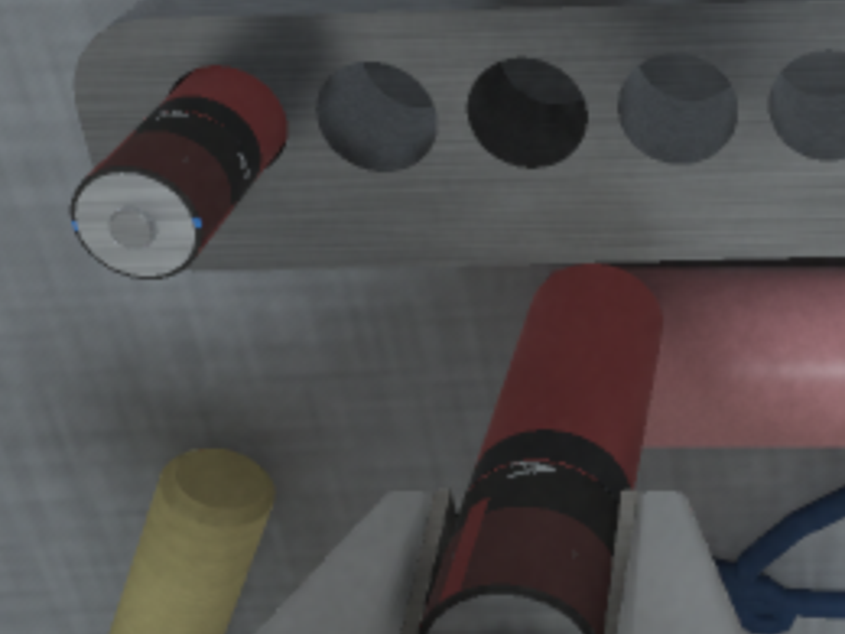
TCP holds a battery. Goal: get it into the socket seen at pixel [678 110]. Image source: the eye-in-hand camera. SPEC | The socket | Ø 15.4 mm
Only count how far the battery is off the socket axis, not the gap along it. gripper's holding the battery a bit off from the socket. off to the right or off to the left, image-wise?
to the left

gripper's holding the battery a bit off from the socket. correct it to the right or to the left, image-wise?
to the right

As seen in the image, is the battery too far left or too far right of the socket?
Too far left

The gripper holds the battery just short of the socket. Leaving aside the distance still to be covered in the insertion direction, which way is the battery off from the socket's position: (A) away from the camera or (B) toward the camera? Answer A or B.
A

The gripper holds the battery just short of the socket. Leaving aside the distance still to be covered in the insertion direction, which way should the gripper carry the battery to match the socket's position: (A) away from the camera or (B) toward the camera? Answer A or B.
B

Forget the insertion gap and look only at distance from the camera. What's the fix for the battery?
Move it toward the camera.
